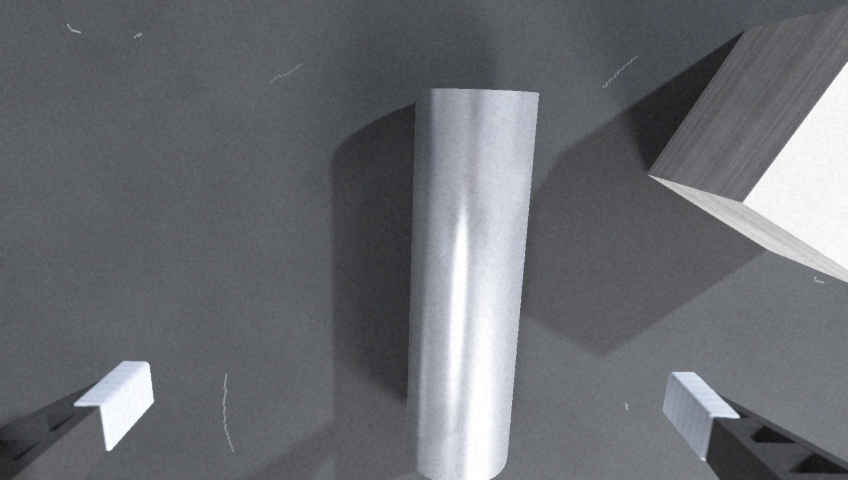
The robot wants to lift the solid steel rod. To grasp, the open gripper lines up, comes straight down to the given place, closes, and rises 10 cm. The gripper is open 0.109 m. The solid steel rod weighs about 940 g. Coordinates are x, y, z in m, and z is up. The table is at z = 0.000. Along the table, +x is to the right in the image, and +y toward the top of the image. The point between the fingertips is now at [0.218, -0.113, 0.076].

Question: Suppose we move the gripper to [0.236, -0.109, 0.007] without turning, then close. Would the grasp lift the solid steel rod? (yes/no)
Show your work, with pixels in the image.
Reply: Open fingertips: [305, 266] and [623, 273]
Their height above the table: 0.007 m
Way in: clear.
The fingers overlap it by 0.029 m from their tips.
Width at the pads: 0.035 m
Once gripped, the pads press on it head-on.
Weight: about 940 g
Center of mass: [465, 286], 0.002 m horizontally from the middle of where it's gripped
The pads can hold that.
Answer: yes
